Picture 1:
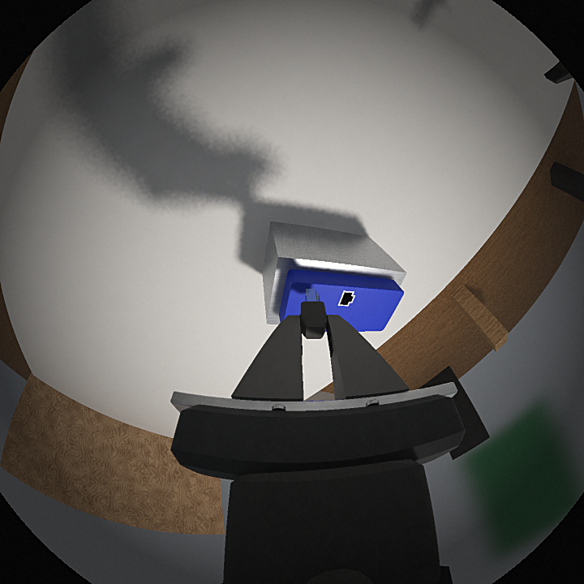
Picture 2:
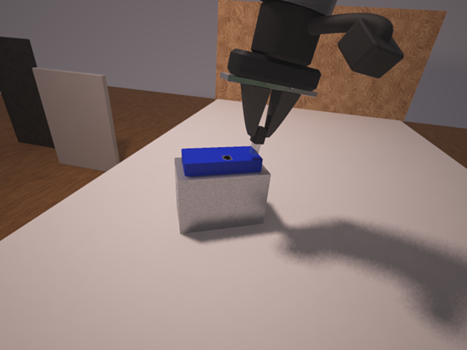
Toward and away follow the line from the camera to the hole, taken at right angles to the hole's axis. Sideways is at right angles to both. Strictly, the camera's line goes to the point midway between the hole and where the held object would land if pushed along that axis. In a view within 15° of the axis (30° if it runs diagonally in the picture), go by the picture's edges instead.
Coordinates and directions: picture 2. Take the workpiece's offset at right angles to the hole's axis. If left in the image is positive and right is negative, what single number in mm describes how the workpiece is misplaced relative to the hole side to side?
-32.4 mm
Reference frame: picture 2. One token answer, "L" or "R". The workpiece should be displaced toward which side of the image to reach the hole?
L
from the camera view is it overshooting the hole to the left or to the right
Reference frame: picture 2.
to the right
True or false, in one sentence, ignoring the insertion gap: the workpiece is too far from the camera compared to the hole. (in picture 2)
True, it is too far from the camera.
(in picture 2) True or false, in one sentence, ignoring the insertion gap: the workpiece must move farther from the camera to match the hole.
False, it must not move farther from the camera.
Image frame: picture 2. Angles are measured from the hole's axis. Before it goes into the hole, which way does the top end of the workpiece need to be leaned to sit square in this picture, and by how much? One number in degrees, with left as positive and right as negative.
8°
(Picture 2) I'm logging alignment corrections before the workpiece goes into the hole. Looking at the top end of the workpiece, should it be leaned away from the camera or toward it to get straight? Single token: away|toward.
toward
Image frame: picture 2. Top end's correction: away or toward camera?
toward
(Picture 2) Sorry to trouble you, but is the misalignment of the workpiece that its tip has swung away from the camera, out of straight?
No
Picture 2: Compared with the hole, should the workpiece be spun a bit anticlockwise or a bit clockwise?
clockwise
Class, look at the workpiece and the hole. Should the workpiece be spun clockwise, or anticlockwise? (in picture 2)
clockwise
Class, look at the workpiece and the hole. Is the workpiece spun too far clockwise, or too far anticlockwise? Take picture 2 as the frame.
anticlockwise
